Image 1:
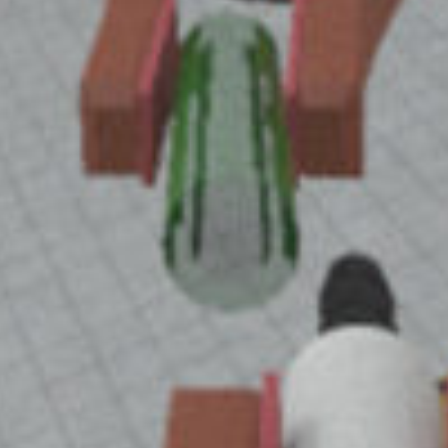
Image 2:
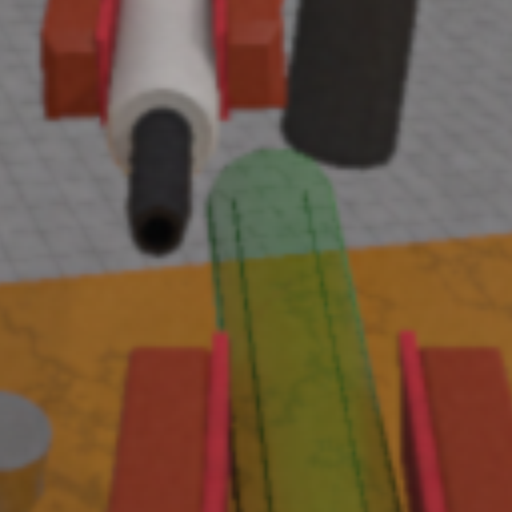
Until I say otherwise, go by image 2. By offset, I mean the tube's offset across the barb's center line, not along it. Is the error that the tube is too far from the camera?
No
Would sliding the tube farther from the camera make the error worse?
No
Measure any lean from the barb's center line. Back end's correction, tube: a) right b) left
b
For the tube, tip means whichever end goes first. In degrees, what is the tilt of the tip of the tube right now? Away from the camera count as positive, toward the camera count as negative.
-5°
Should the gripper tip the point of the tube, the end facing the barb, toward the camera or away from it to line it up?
Away from it
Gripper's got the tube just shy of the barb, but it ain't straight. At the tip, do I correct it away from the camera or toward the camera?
Away
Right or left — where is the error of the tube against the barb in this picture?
Right
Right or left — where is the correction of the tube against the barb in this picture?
Left
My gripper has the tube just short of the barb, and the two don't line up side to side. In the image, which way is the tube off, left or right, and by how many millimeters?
Right, 10.0 mm
